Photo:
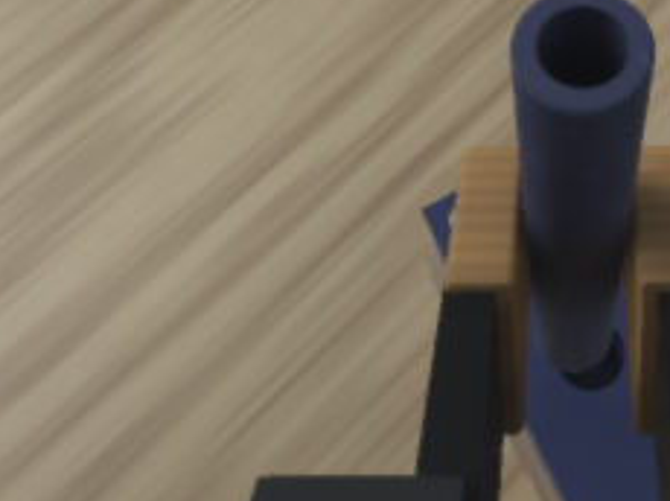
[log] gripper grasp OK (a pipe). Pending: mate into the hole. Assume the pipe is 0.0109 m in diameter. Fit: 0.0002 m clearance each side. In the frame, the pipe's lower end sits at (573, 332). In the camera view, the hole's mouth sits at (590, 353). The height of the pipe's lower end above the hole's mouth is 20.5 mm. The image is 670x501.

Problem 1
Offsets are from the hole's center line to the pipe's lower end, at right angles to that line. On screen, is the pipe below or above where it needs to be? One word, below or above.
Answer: below
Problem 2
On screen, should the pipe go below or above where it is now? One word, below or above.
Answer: above
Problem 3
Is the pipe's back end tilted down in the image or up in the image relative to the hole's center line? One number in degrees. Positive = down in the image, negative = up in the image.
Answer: -1.4
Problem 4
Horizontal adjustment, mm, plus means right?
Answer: 2.6 mm
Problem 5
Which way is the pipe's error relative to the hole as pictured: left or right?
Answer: Left
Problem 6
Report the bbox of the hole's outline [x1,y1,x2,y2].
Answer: [555, 317, 625, 390]
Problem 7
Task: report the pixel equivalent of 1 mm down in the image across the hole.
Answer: 6.6
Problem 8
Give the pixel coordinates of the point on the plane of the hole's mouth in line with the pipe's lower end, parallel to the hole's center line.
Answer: (573, 362)
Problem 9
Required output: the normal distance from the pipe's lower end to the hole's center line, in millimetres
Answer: 2.9 mm
